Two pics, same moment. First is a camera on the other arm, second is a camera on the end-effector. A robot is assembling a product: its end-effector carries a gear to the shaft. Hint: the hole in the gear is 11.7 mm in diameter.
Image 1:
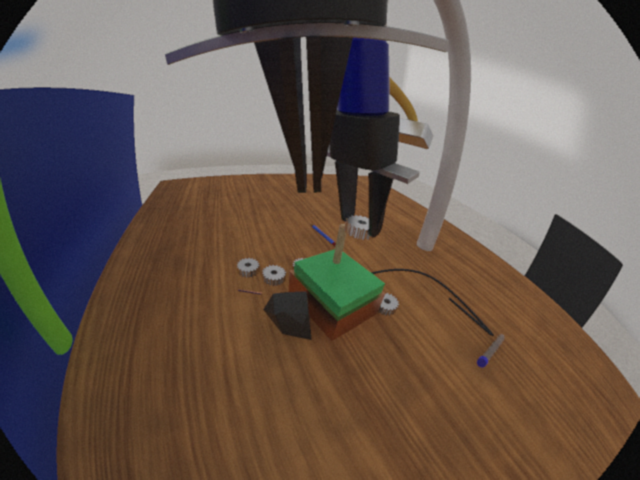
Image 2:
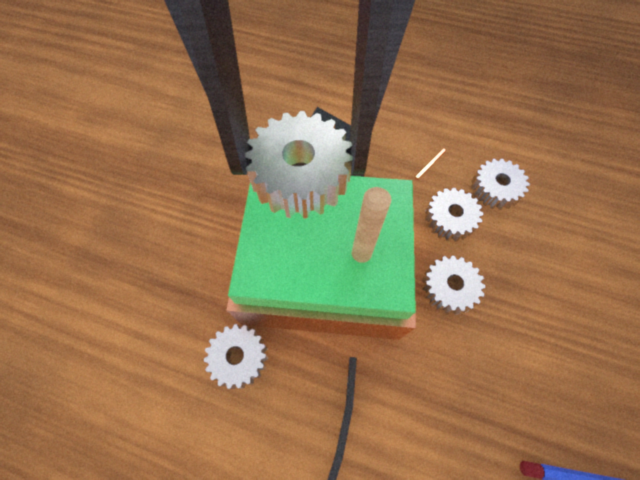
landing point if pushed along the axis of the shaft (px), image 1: [358, 236]
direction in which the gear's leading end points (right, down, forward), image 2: [0.03, 0.40, 0.92]
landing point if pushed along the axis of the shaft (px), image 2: [301, 183]
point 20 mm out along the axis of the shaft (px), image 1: [346, 210]
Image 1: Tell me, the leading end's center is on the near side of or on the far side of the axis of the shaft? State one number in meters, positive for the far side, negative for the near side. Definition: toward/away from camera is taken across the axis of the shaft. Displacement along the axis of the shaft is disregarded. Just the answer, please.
-0.022
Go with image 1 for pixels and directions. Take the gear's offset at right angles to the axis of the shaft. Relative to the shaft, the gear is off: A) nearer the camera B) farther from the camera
A
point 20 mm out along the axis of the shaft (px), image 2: [387, 164]
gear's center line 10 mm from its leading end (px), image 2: [299, 158]
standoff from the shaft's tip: 0.006 m
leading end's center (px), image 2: [300, 174]
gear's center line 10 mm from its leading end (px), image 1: [361, 224]
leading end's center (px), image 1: [359, 232]
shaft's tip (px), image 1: [343, 225]
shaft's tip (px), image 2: [378, 196]
